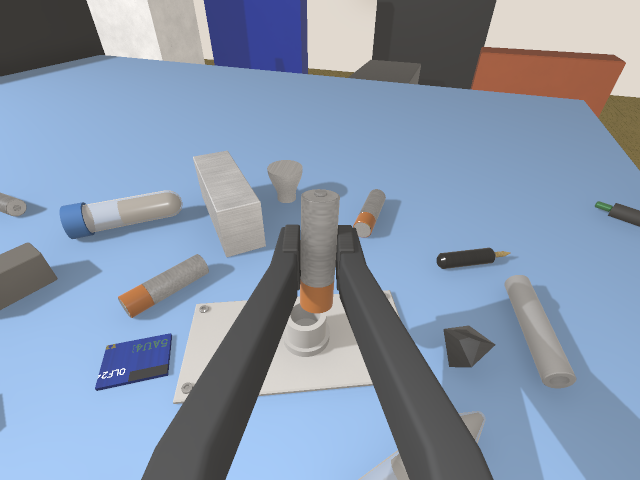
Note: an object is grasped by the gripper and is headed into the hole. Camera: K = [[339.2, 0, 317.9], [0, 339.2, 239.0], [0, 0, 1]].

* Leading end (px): [316, 303]
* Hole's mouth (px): [305, 313]
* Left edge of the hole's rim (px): [290, 314]
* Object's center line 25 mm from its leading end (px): [318, 253]
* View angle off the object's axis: 52 degrees
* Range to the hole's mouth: 17.2 cm
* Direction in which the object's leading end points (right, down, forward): [-0.03, 0.89, 0.46]
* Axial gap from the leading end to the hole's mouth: 20 mm
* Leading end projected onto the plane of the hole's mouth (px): [316, 331]
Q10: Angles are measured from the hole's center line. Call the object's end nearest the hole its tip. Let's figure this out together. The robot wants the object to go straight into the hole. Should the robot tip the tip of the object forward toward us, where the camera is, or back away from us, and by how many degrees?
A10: Back away from us, 11 degrees.
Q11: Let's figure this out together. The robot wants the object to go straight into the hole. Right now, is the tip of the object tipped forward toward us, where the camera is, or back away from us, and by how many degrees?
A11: Forward toward us, 11 degrees.
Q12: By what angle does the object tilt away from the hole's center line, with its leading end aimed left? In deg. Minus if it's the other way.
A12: +2
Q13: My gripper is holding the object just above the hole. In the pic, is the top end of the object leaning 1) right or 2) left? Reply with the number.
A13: 1
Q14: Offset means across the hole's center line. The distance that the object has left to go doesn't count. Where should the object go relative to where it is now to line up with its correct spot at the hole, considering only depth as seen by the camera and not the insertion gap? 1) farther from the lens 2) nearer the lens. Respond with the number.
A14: 1
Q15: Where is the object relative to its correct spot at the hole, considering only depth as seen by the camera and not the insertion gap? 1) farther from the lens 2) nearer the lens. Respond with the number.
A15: 2
